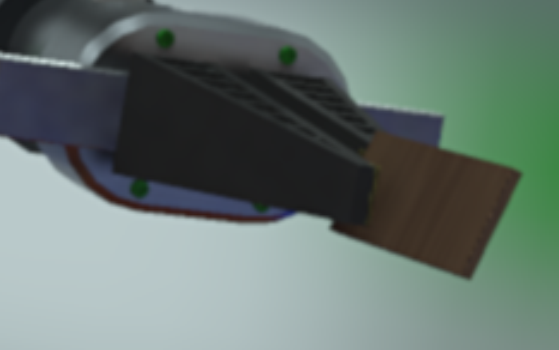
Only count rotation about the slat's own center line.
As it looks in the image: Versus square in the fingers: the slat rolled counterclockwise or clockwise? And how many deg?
clockwise, 20 degrees

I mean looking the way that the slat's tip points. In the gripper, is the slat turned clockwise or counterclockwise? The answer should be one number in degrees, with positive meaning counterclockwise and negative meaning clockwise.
+20

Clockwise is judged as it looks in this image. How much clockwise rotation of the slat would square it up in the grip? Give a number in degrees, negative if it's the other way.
-20

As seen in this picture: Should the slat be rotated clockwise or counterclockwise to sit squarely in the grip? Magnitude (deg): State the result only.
counterclockwise, 20 degrees
